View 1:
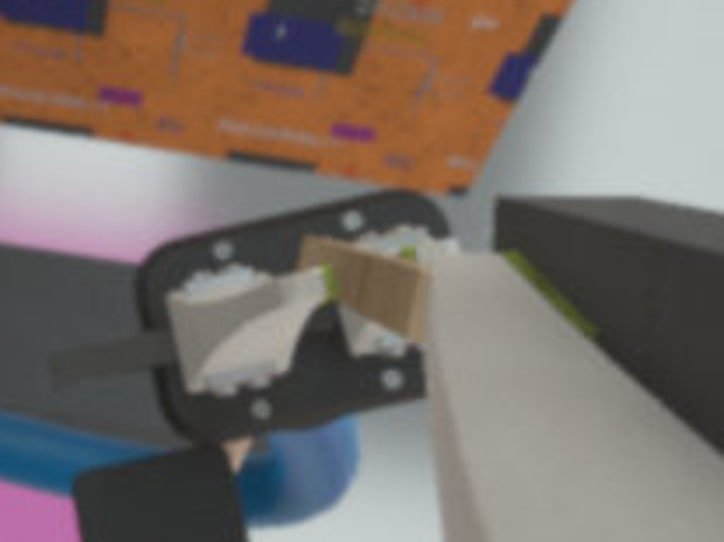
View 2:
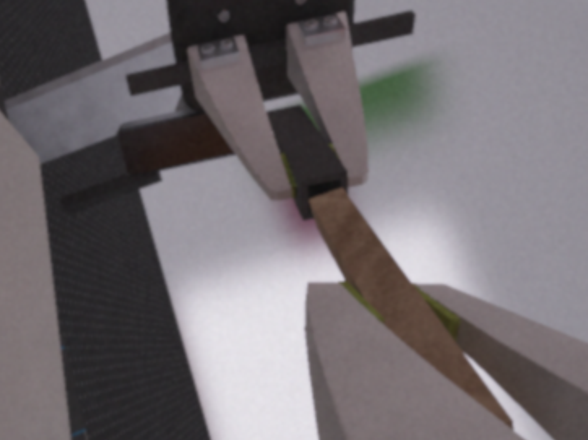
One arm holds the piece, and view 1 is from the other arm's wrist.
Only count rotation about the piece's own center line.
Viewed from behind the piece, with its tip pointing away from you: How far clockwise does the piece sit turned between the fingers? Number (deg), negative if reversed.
-23
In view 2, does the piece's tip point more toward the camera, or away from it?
Away
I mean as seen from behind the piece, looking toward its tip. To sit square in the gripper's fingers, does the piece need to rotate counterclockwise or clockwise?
Clockwise
